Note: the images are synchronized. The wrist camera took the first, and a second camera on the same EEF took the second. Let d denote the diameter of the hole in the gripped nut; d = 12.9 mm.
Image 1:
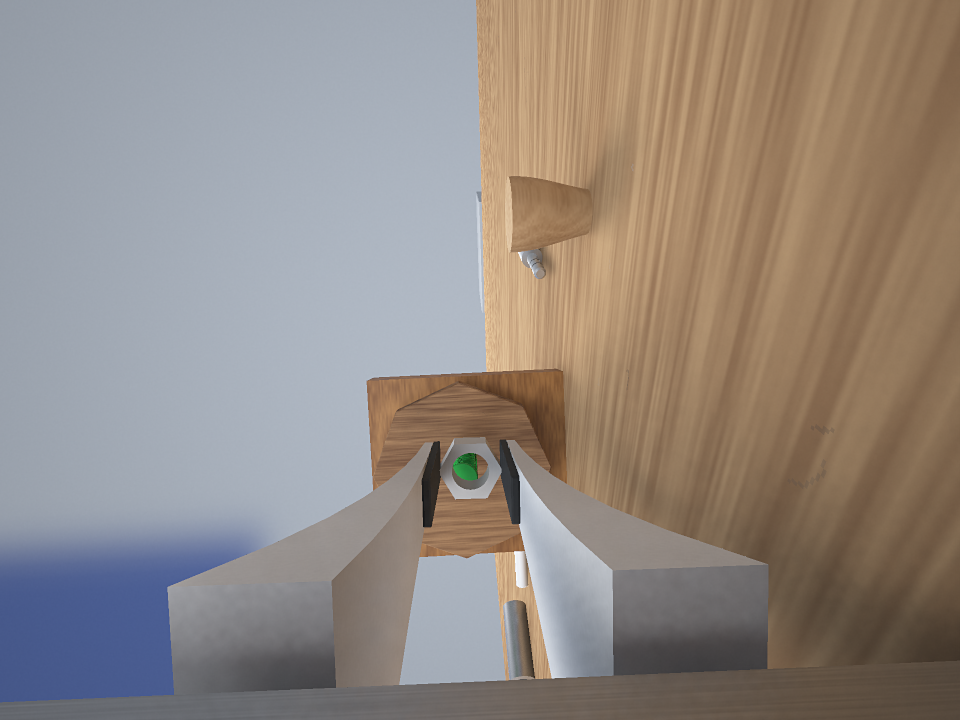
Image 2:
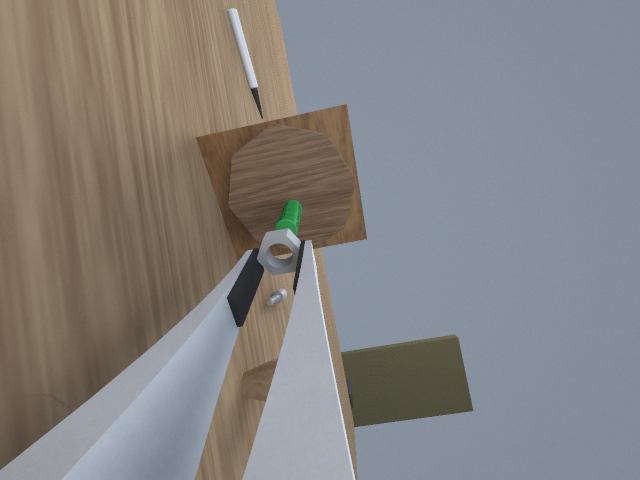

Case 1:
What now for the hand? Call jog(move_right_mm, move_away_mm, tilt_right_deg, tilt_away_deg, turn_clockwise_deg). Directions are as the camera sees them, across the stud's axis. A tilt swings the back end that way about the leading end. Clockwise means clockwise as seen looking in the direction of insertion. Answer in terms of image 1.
jog(-2.9, 7.1, 0, 0, 0)
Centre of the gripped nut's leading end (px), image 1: (470, 463)
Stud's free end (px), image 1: (462, 478)
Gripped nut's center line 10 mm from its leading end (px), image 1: (470, 471)
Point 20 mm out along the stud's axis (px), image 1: (461, 496)
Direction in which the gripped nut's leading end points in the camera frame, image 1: [-0.03, -0.05, 1.00]
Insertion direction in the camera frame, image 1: [-0.03, -0.05, 1.00]
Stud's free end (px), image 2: (285, 230)
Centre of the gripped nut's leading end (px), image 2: (281, 247)
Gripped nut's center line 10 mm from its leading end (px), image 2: (279, 255)
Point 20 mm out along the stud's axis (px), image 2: (280, 245)
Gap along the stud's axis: 4.9 mm
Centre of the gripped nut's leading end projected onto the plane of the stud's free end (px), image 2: (283, 243)
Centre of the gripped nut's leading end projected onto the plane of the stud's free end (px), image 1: (470, 459)
